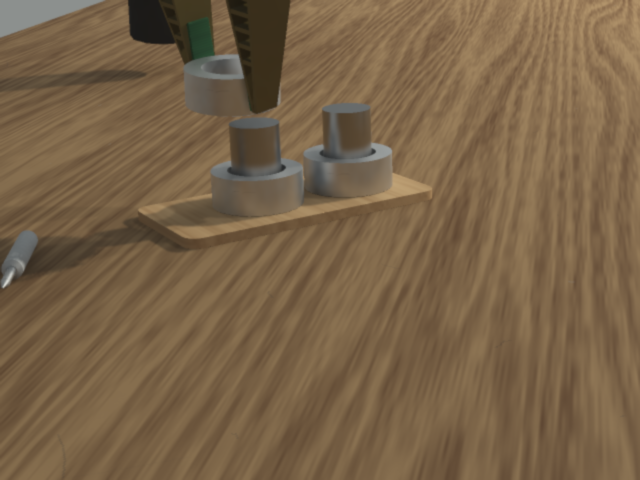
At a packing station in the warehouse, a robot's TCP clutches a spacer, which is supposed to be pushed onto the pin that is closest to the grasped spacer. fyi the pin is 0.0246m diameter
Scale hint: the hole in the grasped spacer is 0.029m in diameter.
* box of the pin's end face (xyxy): [228, 117, 279, 128]
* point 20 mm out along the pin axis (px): [251, 82]
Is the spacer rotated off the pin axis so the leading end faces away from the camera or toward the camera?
away
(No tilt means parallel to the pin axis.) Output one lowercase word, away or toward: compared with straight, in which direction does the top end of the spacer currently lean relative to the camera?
toward
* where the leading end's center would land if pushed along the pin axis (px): [234, 126]
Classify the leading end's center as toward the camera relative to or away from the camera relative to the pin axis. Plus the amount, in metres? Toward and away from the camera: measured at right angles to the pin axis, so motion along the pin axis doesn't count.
Hard to tell from this view: somewhere between 0.0080 m toward and 0.0020 m away. I'd look again from closer, or from another side.
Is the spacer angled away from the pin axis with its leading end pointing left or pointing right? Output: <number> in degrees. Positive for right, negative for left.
-1.3
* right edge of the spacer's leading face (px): [280, 101]
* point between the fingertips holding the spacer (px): [233, 96]
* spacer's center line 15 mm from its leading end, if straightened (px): [231, 71]
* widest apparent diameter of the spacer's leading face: 95 px
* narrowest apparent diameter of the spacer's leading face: 27 px
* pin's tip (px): [254, 122]
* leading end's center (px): [233, 102]
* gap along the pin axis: 0.0117 m
